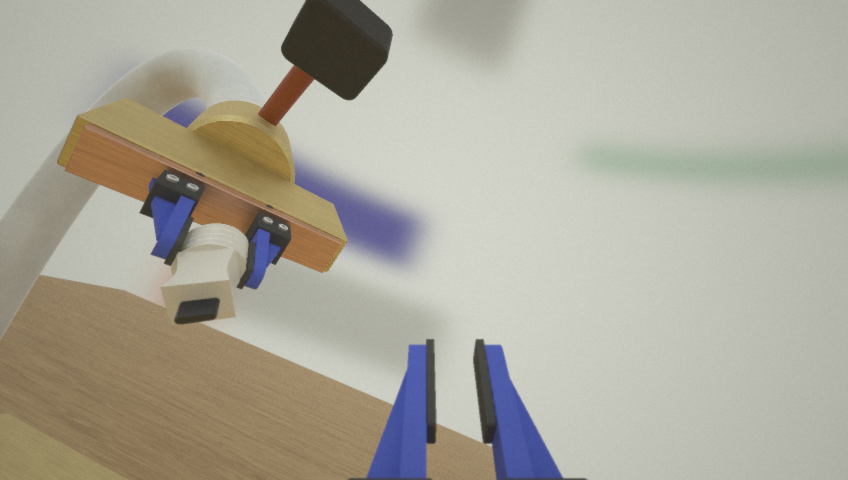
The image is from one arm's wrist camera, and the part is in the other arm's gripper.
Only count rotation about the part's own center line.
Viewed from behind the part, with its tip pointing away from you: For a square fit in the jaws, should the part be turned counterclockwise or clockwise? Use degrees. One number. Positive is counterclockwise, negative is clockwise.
31.6
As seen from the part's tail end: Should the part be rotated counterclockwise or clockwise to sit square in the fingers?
counterclockwise
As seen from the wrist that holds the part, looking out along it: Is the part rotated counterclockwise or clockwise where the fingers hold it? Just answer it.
clockwise
